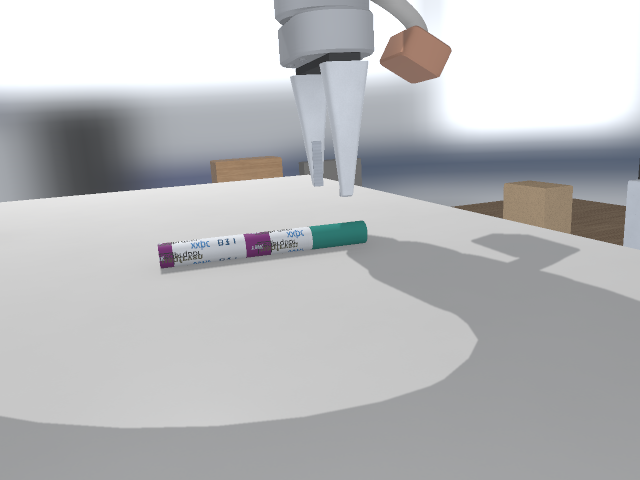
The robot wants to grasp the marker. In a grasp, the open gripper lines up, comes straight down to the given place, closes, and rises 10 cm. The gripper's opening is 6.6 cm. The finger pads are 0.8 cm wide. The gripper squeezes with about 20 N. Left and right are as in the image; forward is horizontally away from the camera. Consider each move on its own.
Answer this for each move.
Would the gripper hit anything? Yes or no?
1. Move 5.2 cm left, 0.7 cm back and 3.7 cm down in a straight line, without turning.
Yes
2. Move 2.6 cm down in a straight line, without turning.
Yes
